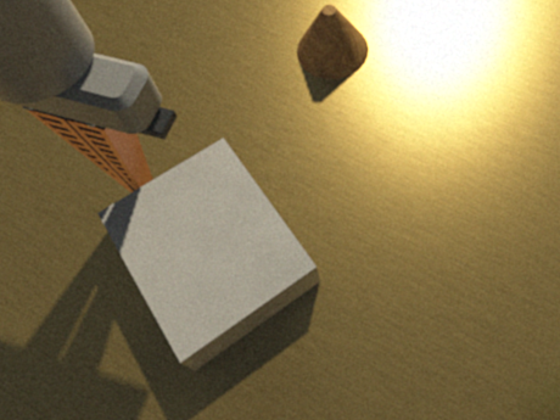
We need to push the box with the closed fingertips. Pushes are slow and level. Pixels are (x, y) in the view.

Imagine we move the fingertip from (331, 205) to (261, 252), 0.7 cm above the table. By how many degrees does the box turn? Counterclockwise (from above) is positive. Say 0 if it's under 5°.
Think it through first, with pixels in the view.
In the view, it goes mostly left.
The center of mass is at (209, 247). Projected to the push's height, it's at (212, 251).
The push's line passes below the center of mass.
Pushing left, below the center of mass, turns it clockwise.
Answer: -12
